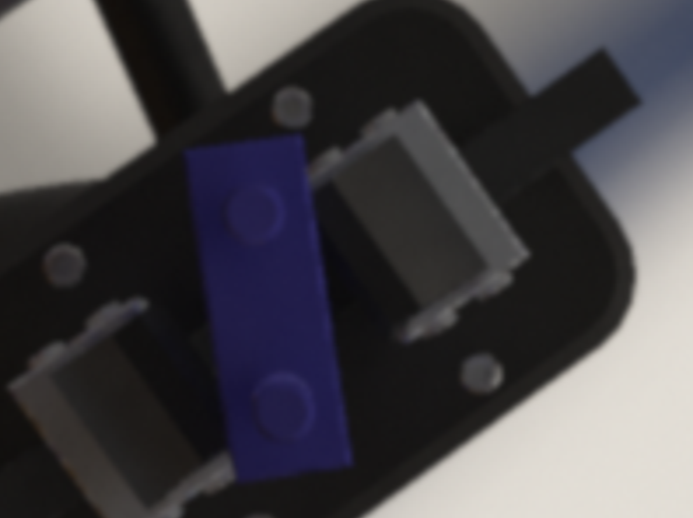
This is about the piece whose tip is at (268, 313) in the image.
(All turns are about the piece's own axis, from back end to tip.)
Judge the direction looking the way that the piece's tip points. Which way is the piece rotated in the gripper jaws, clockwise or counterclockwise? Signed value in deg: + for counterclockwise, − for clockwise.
27
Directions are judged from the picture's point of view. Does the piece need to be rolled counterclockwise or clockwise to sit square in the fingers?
Counterclockwise
